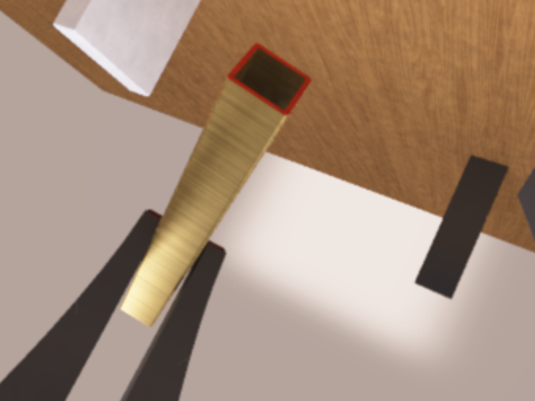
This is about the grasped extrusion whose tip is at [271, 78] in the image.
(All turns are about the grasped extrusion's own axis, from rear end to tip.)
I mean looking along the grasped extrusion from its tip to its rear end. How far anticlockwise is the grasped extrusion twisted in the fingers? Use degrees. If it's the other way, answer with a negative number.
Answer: -8
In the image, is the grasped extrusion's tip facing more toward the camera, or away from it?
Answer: toward
